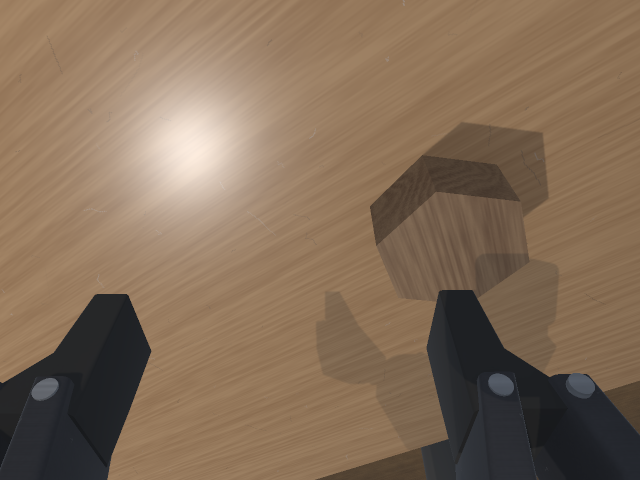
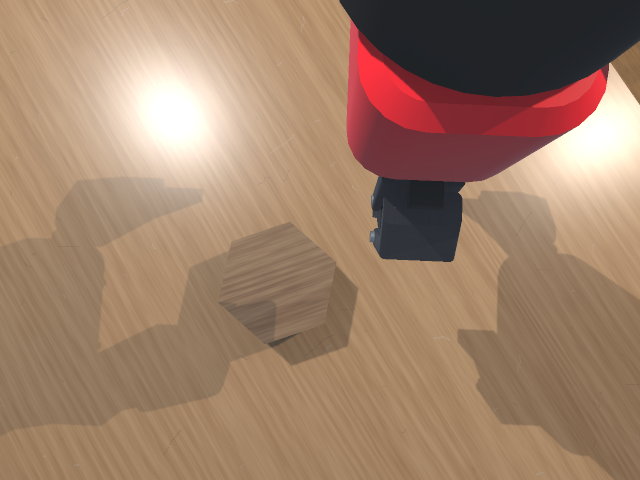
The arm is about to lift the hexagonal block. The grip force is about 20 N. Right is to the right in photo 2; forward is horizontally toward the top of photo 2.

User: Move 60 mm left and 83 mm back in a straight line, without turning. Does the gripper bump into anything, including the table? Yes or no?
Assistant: No
